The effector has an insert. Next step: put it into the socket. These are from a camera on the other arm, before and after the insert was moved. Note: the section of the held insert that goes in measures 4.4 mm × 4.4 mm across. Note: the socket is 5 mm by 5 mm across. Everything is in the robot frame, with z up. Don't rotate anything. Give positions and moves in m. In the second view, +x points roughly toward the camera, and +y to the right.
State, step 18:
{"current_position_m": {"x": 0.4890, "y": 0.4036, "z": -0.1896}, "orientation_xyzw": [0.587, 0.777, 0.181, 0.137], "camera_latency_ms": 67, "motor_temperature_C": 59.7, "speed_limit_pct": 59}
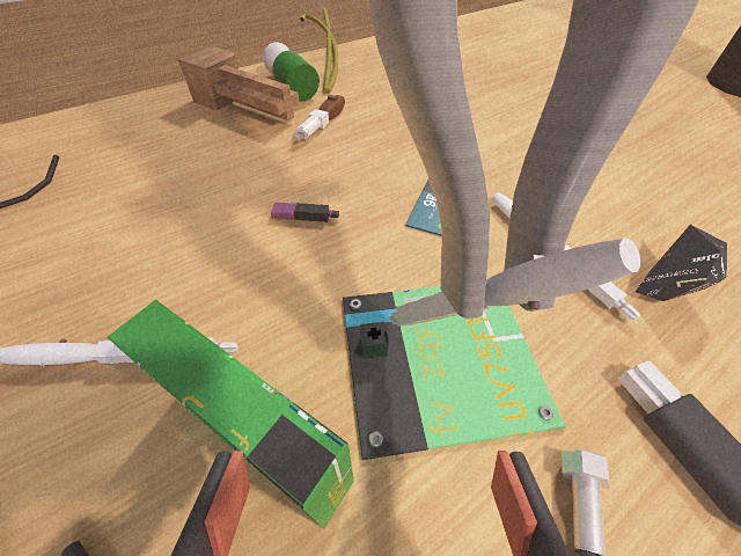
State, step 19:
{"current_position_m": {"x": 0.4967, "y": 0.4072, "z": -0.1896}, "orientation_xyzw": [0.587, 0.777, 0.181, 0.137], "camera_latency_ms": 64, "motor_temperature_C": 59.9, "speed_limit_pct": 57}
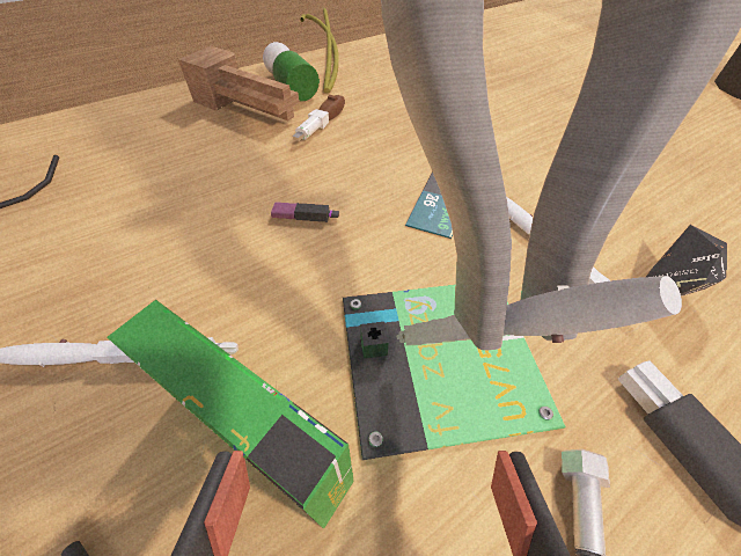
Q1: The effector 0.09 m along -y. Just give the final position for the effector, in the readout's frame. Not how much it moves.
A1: {"x": 0.4967, "y": 0.3172, "z": -0.1896}
